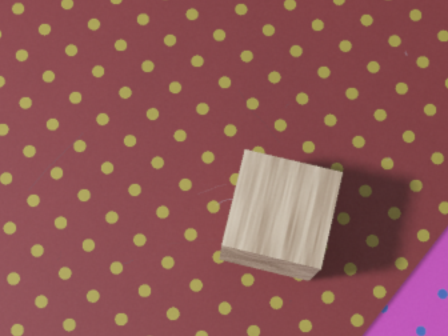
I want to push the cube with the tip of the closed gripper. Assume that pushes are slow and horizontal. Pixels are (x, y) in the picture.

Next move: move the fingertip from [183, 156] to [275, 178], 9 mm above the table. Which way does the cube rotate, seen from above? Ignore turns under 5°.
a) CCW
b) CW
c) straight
b
